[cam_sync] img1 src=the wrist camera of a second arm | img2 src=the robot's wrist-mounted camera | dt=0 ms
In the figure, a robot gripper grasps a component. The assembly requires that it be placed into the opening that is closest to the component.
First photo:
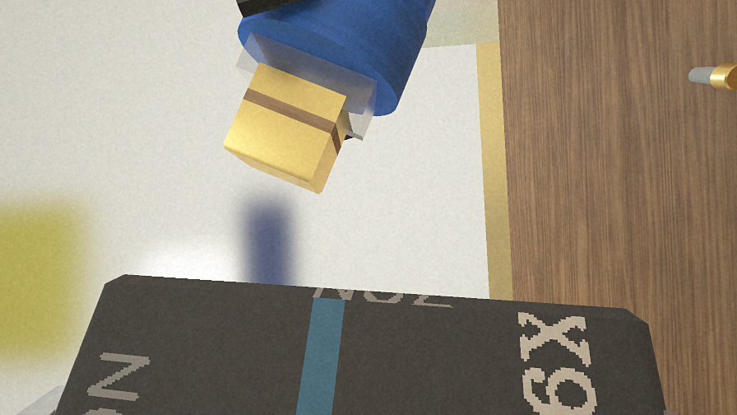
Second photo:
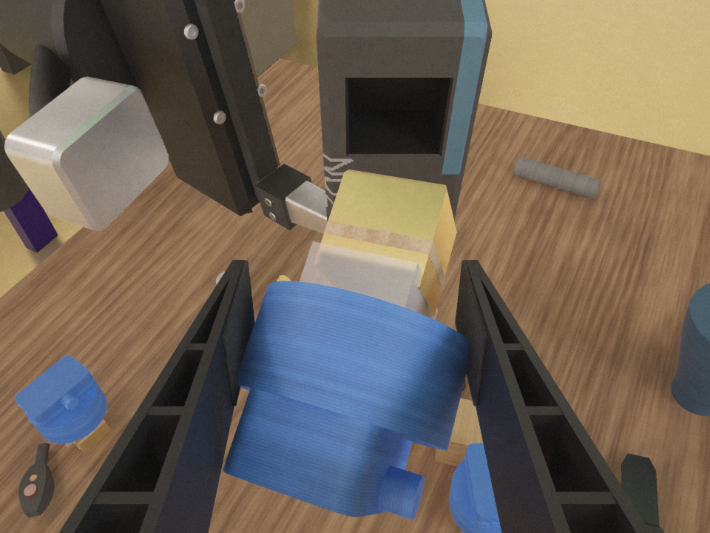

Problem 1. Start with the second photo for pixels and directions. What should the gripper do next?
Swing the component's rear end 19° to the right and 18° toward the viewer, pivoting on its leading end. Turn it 12° clockwise, as seen from its rear end. Move the component 6.0 mm away from the viewer. Then guide it straight in.

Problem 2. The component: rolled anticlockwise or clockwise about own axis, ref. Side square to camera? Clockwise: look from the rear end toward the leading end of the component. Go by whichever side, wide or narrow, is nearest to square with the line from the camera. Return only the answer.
anticlockwise

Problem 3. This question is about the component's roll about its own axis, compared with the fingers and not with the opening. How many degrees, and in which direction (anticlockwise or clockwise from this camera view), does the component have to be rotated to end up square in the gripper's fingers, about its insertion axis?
15°, clockwise

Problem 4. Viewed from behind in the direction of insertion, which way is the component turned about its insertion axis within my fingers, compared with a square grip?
Anticlockwise

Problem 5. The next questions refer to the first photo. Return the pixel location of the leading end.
[276, 173]

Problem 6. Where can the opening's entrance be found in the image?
[273, 304]

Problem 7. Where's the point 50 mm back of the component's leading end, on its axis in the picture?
[350, 2]

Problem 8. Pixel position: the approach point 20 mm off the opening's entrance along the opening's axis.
[289, 220]

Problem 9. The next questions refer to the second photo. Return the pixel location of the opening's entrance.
[396, 120]

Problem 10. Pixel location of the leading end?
[404, 199]

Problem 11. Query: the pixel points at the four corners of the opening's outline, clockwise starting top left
[347, 79], [450, 79], [439, 155], [348, 155]

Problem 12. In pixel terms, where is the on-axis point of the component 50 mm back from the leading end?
[337, 424]

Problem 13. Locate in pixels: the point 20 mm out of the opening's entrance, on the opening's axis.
[399, 175]

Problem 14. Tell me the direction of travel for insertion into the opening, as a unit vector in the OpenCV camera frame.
[0.00, -0.81, 0.59]

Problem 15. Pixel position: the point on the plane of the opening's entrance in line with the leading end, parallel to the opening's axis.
[398, 101]

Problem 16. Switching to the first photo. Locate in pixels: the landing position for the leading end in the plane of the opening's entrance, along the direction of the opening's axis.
[247, 302]

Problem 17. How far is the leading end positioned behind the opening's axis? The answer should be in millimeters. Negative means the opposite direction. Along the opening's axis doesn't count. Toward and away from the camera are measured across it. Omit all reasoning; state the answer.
2.5

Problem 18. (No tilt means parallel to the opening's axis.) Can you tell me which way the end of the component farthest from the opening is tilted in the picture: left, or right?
Right

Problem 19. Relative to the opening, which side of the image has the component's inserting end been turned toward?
Left
